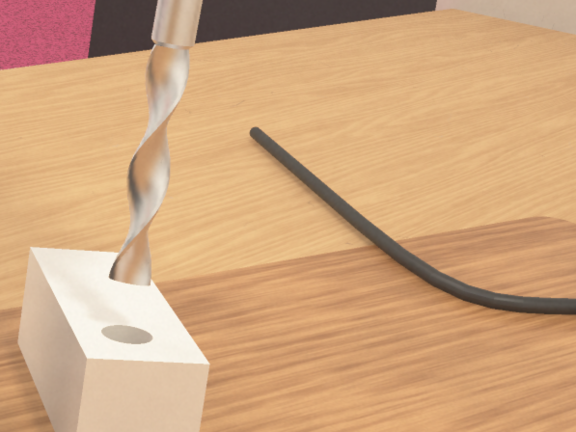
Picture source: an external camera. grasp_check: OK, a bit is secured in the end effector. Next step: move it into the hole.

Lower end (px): (129, 281)
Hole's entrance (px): (127, 334)
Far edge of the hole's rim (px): (128, 325)
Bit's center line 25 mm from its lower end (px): (151, 160)
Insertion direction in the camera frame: [-0.14, 0.97, 0.21]
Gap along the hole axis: 10.4 mm
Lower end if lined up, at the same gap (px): (134, 285)
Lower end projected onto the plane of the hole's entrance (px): (122, 330)

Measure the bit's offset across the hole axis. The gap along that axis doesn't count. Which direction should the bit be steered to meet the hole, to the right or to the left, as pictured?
It should be steered to the right.

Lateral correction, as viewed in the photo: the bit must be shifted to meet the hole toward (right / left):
Right

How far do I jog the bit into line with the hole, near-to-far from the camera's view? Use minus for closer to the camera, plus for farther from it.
-2.0 mm

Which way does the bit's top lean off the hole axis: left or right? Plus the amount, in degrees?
2° right

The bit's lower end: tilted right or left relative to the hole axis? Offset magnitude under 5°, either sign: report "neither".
neither

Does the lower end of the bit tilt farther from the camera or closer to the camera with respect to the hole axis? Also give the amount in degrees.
3° closer

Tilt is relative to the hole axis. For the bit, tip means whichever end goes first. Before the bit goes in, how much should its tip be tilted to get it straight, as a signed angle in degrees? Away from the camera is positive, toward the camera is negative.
+3°
